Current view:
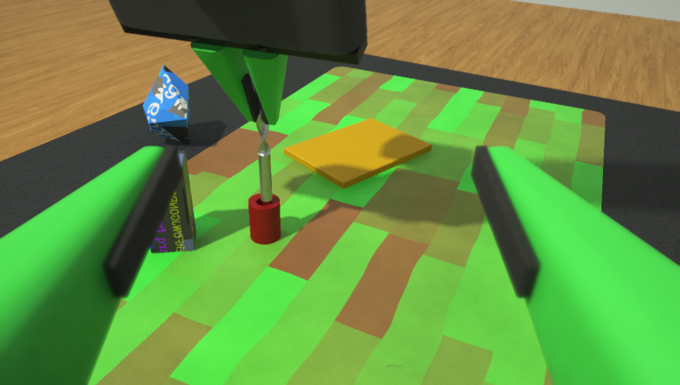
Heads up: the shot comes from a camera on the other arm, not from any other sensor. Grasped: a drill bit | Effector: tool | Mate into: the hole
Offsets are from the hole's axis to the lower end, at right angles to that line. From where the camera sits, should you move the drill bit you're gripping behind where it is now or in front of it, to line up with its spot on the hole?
Behind
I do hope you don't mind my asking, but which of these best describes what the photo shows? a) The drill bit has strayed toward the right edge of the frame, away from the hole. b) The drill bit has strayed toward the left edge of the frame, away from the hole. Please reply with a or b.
a
